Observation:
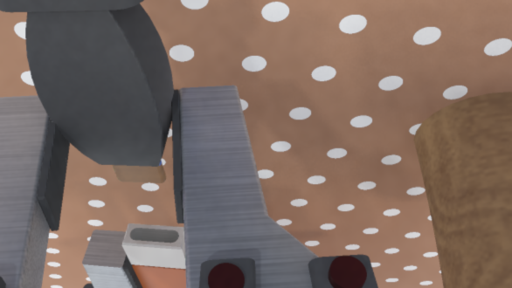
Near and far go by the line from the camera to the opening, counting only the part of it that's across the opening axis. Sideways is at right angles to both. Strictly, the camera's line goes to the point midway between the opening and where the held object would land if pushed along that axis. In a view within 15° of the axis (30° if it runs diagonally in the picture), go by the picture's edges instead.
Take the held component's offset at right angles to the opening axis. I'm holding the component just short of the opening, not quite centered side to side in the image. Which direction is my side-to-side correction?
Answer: Leftward.

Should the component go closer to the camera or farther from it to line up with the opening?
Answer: Farther

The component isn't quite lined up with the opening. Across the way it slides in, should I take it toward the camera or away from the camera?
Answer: away

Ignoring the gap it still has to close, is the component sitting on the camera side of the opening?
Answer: Yes

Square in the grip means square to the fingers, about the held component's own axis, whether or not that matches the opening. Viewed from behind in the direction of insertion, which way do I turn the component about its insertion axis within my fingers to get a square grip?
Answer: Anticlockwise
